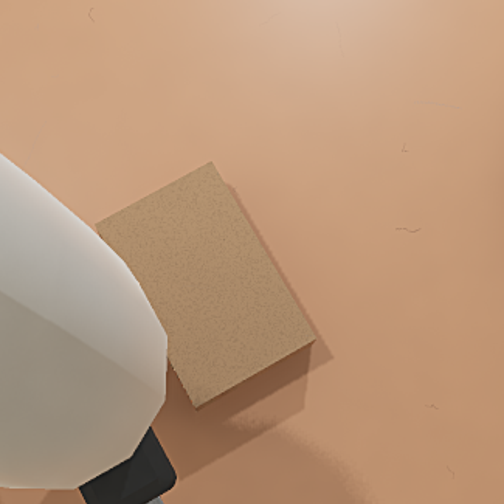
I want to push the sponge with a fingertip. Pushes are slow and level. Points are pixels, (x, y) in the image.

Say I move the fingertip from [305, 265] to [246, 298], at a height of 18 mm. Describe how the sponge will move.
It slides, and turns clockwise by about 10° (seen from above).
